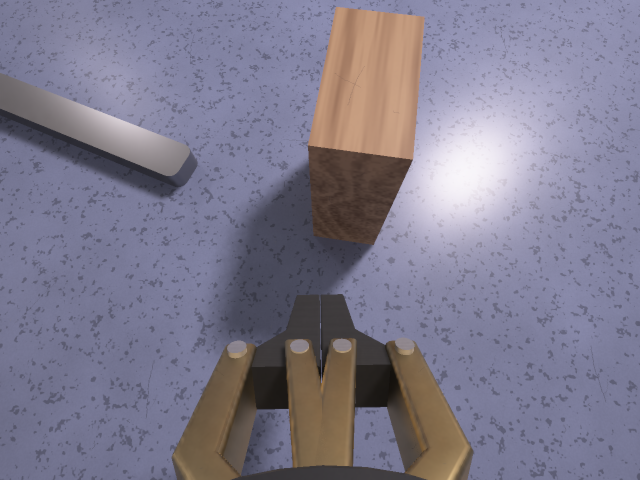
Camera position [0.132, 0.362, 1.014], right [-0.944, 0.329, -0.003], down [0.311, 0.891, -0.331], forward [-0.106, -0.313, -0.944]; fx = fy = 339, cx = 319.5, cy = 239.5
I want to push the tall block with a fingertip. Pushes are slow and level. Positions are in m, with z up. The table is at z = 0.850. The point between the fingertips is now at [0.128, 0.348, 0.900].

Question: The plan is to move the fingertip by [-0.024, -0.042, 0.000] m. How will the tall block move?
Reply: It slides along with almost no turn.

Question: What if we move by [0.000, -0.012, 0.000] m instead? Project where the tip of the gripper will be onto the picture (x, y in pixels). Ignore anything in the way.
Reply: [308, 279]

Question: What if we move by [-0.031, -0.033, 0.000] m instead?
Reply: [370, 198]

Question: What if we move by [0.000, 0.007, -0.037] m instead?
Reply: [326, 339]

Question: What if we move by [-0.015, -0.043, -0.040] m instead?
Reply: [320, 228]

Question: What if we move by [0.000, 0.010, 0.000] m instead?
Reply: [330, 343]

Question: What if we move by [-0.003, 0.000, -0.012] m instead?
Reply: [326, 314]
